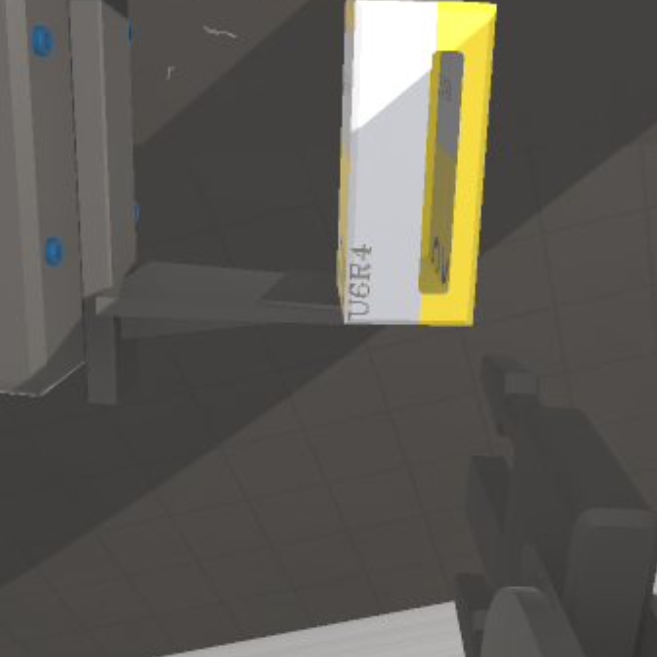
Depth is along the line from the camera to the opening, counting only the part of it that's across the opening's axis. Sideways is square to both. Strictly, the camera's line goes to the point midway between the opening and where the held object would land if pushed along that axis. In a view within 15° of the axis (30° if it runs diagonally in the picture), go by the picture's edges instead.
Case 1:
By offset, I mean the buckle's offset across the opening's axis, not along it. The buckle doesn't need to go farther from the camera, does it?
No, it doesn't.
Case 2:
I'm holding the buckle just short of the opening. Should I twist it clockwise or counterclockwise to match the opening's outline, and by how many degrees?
Counterclockwise, 3 degrees.
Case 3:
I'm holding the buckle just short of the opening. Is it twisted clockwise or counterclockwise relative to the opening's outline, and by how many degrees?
Clockwise, 3 degrees.
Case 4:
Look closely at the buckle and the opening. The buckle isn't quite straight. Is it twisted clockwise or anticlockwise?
clockwise
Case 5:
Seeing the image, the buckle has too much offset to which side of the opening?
The left
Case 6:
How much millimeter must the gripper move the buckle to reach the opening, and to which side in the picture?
14 mm to the right
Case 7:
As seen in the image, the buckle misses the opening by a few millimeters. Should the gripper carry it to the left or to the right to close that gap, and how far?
To the right, 14 mm
